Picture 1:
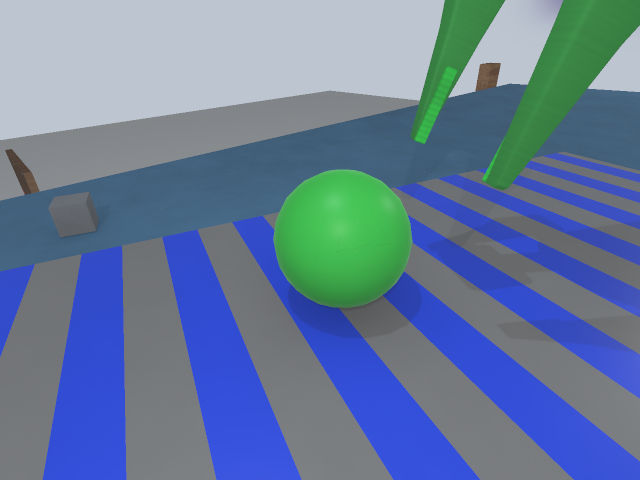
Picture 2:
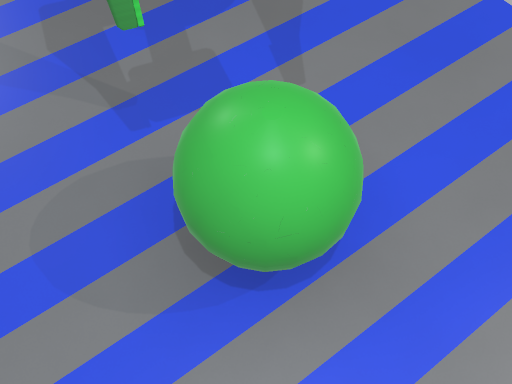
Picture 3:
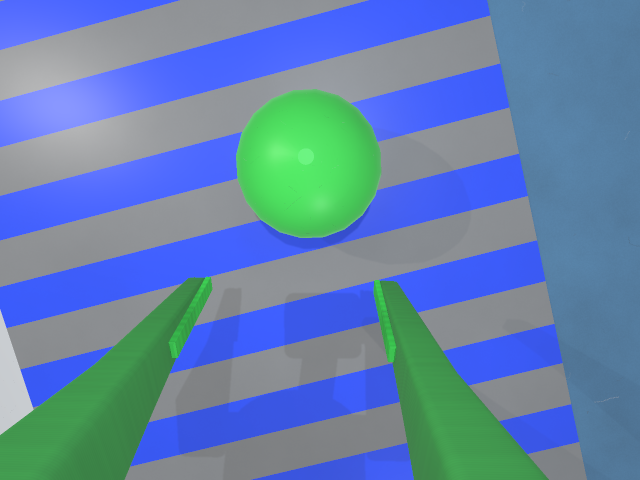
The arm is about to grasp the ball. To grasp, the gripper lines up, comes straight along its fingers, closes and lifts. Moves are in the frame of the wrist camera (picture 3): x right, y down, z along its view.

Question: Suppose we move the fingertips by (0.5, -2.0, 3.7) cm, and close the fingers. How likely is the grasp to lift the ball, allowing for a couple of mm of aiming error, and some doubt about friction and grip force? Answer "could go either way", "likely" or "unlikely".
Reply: unlikely
